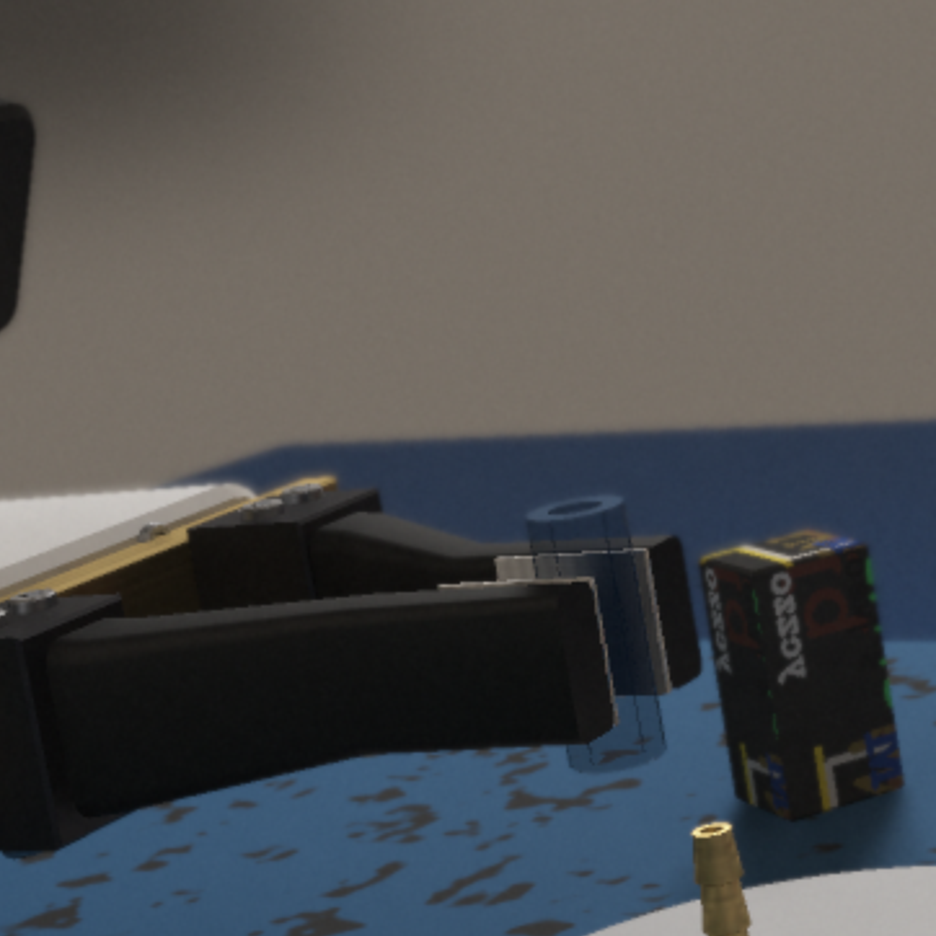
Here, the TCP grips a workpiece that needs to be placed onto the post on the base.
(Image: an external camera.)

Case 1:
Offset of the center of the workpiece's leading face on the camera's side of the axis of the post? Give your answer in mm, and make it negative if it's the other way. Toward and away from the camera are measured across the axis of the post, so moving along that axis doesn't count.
0.1
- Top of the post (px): x=711, y=829
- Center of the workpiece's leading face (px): x=618, y=758
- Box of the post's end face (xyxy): [692, 823, 730, 836]
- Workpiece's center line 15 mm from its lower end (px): x=594, y=624
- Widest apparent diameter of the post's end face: 39 px
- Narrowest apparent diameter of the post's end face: 11 px
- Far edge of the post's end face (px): x=710, y=824
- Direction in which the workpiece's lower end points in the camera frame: [0.15, 0.98, 0.15]
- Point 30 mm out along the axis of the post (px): x=668, y=561
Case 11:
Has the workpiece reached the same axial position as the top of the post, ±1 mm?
No
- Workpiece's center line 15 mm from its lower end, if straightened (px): x=596, y=623
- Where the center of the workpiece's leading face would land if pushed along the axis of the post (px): x=632, y=844
